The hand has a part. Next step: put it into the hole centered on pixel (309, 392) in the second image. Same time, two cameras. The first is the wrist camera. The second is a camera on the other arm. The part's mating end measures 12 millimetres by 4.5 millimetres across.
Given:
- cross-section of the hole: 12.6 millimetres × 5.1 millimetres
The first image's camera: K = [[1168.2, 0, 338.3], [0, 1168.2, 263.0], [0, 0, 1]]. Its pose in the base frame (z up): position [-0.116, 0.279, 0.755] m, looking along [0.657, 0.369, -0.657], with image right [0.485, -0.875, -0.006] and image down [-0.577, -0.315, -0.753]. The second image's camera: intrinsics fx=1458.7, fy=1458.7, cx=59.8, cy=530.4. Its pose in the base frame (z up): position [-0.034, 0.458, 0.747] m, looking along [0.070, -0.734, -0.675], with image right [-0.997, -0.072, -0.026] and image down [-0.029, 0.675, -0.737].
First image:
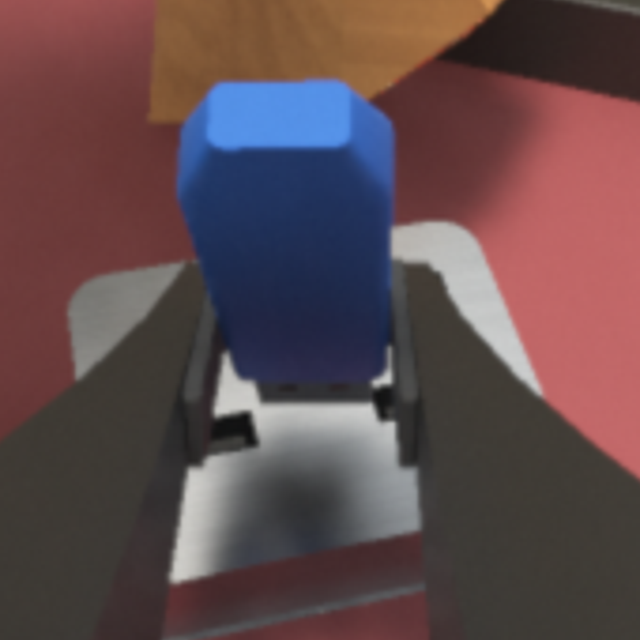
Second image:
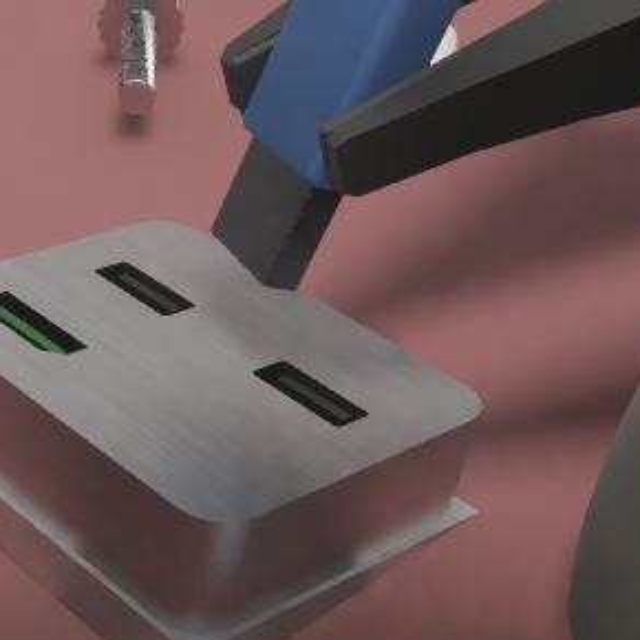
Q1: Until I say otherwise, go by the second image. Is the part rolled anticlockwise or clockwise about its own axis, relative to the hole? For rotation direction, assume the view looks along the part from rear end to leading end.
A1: clockwise
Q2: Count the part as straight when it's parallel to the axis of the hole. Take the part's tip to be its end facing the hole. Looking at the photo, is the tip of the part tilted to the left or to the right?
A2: To the left.
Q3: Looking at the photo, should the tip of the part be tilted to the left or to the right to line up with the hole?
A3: To the right.
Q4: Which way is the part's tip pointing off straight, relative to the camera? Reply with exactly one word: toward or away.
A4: toward
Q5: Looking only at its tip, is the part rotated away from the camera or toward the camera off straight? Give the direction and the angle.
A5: Toward the camera, 7°
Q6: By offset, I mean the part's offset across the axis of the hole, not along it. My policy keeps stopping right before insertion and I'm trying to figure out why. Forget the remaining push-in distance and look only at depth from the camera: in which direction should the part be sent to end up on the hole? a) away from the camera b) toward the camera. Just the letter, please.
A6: b
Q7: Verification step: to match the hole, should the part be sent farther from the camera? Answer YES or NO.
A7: NO
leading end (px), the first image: (316, 385)
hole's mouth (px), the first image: (200, 438)
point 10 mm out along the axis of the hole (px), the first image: (195, 387)
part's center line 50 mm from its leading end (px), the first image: (283, 142)
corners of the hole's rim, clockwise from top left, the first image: (141, 429), (251, 409), (260, 446), (147, 468)
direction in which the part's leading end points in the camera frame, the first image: [0.03, 0.42, 0.91]
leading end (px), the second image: (251, 261)
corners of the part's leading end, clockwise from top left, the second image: (208, 231), (240, 237), (296, 292), (263, 287)
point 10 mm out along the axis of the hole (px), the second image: (329, 308)
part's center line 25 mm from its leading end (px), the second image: (358, 37)
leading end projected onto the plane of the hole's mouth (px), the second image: (237, 335)
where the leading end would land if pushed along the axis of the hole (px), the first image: (314, 430)
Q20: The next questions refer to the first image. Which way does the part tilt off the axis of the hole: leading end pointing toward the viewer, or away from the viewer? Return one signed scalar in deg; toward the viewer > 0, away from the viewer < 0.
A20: -15
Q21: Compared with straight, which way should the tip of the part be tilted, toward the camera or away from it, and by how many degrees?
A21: Toward the camera, 15°
